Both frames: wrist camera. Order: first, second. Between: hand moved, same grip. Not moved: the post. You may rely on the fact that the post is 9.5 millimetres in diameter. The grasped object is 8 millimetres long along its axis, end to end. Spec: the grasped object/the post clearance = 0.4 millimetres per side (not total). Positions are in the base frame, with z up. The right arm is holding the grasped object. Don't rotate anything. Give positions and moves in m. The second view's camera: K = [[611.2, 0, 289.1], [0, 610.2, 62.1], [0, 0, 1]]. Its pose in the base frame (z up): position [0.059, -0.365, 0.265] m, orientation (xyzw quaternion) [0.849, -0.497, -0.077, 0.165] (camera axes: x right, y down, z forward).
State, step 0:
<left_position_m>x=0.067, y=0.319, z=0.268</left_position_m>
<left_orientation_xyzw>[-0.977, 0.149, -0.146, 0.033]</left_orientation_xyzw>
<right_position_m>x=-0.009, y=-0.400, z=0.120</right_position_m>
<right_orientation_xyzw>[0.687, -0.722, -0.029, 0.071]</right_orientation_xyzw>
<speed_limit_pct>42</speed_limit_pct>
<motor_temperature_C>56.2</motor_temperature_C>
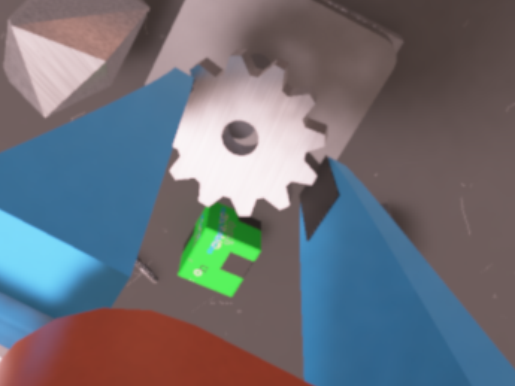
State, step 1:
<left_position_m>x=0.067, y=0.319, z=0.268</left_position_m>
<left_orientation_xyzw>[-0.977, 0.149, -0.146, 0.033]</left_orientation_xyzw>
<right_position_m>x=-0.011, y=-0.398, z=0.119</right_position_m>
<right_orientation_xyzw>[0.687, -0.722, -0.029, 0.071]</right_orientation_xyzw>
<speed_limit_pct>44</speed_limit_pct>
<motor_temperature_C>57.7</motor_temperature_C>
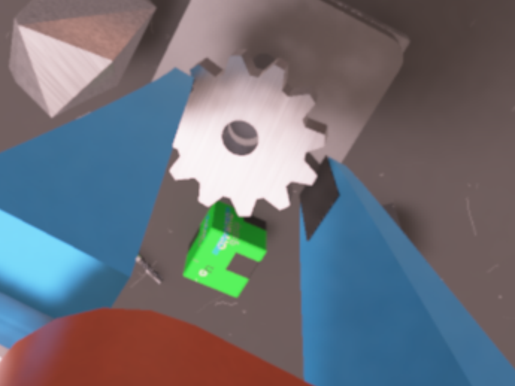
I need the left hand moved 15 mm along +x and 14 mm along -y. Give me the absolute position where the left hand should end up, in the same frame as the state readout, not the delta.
x=0.082, y=0.305, z=0.268
